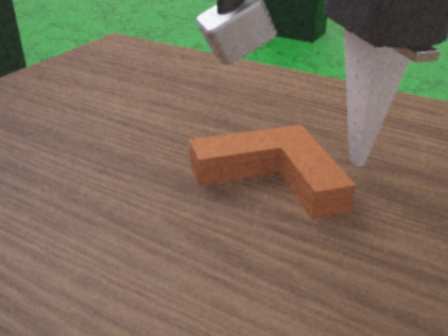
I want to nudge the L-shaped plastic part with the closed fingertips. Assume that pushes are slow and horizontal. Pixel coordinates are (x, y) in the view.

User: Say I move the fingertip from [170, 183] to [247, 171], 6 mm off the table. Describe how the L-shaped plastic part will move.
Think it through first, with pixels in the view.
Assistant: In the view, it goes mostly right.
The center of mass is at [275, 162]. Projected to the push's height, it's at [275, 167].
The push's line passes through the center of mass.
Pushing right, through the center of mass, slides it with almost no turn.
Answer: It slides along with almost no turn.
